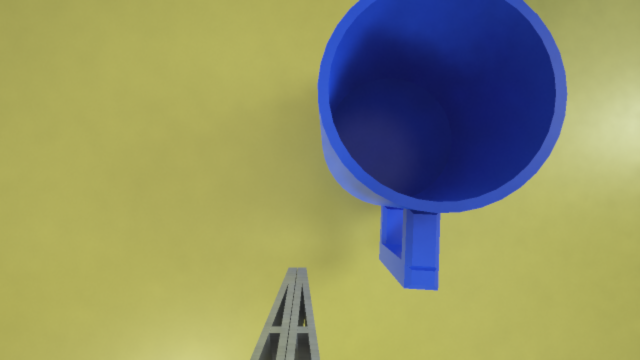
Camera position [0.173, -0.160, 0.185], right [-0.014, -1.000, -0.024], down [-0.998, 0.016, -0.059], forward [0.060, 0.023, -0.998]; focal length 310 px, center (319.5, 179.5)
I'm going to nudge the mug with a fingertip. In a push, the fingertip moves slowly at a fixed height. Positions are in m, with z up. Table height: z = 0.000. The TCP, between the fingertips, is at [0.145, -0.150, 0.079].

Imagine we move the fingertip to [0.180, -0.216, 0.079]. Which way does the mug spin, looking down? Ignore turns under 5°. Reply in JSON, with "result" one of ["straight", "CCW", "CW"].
{"result": "CCW"}

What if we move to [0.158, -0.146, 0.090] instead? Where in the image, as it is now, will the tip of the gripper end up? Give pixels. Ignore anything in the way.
[283, 249]

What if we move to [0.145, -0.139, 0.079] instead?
[265, 284]

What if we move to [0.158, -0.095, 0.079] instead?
[138, 245]

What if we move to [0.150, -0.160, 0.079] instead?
[328, 266]

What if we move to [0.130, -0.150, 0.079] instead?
[298, 329]

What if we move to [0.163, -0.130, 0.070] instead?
[248, 228]

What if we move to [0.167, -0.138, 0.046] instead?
[279, 211]
